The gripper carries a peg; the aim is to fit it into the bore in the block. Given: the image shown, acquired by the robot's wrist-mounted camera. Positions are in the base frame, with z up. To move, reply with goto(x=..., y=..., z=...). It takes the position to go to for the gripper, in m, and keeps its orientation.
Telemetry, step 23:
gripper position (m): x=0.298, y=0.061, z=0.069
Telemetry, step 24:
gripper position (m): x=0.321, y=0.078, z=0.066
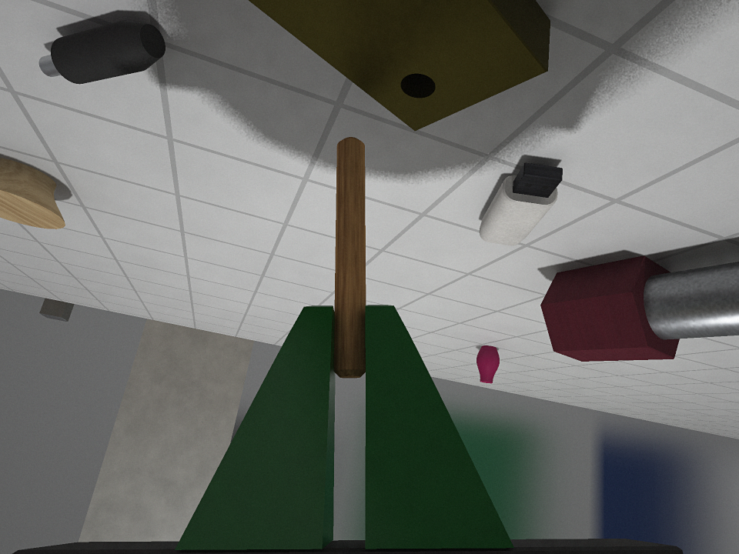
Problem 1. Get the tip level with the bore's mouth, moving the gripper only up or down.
goto(x=0.321, y=0.078, z=0.057)
